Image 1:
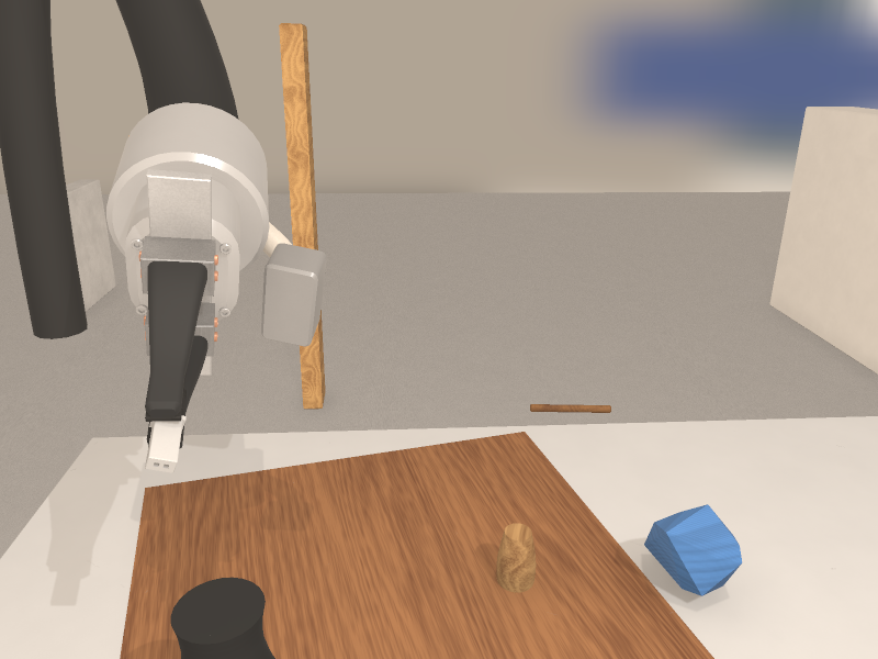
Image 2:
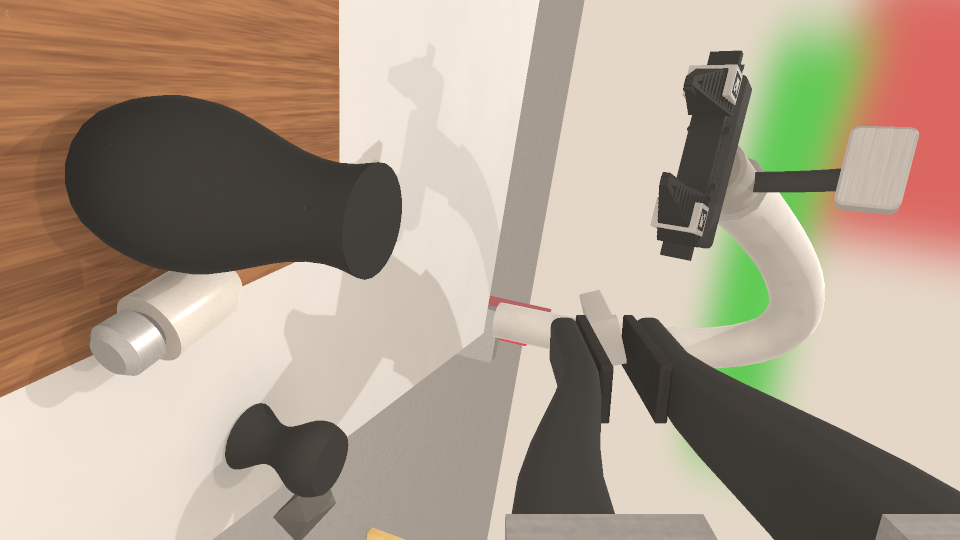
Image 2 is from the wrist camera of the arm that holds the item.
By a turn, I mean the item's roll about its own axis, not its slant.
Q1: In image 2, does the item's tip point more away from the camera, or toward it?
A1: away
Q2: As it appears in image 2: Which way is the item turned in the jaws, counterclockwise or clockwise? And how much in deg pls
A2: counterclockwise, 15 degrees
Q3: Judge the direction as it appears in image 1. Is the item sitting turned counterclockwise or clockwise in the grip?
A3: clockwise
